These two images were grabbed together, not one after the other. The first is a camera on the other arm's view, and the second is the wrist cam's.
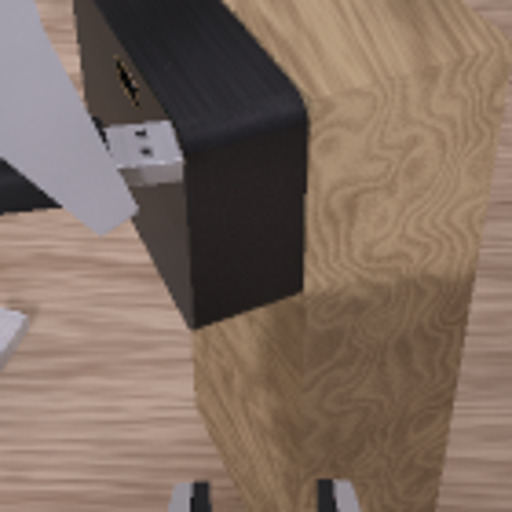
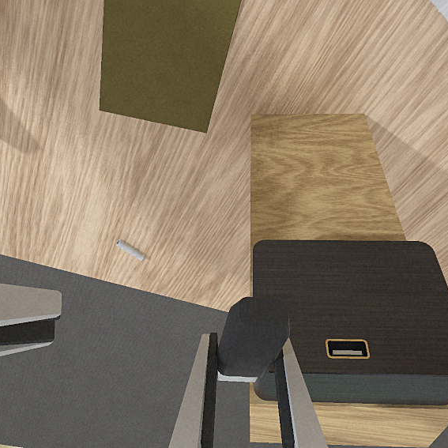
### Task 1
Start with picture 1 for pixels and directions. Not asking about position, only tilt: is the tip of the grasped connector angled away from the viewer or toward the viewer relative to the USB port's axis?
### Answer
Toward
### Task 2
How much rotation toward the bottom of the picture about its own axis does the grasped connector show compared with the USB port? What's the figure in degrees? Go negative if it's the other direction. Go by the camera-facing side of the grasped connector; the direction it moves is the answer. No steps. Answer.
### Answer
-2
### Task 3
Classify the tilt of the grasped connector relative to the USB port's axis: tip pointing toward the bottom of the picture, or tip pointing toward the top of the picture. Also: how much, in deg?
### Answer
Down, 9 degrees
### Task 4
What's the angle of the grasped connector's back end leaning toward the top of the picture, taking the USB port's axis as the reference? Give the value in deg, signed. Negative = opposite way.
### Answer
+9
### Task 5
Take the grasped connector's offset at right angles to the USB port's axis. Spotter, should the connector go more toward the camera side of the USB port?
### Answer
No
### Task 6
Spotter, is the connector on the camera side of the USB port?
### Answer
Yes
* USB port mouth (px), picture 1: (127, 82)
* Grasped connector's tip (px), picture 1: (176, 149)
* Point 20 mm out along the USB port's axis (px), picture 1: (32, 107)
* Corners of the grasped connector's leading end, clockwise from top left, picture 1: (170, 119), (184, 159), (183, 181), (169, 140)
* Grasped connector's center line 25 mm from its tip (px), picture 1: (28, 166)
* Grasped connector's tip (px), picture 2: (236, 374)
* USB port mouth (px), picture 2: (347, 348)
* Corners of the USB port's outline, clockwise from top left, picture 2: (327, 340), (365, 341), (368, 357), (329, 356)
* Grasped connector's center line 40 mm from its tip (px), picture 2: (259, 321)
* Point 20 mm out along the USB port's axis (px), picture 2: (356, 319)
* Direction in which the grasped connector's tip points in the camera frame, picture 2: [-0.13, 0.68, 0.72]
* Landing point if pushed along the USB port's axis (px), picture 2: (236, 377)
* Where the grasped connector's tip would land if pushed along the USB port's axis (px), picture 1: (193, 145)
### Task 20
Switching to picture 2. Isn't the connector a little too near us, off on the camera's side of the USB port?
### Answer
Yes
